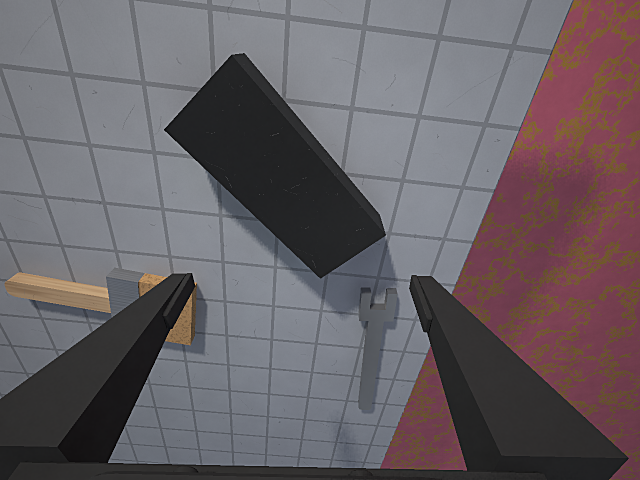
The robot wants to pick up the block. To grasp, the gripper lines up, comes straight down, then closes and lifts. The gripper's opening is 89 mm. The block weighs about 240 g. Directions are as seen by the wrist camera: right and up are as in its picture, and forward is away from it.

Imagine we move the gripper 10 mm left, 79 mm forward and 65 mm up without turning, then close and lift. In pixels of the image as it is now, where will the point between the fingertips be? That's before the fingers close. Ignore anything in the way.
(292, 165)

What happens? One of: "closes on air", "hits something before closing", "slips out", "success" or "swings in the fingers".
hits something before closing

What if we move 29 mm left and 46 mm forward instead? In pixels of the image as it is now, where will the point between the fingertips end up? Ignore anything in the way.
(253, 270)

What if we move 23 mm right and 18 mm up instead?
(357, 236)

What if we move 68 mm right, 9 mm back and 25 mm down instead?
(475, 347)

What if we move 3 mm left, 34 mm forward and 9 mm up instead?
(298, 255)

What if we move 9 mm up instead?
(301, 259)

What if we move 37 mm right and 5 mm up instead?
(392, 267)

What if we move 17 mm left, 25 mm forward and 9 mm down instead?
(268, 293)

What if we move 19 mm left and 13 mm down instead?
(254, 310)
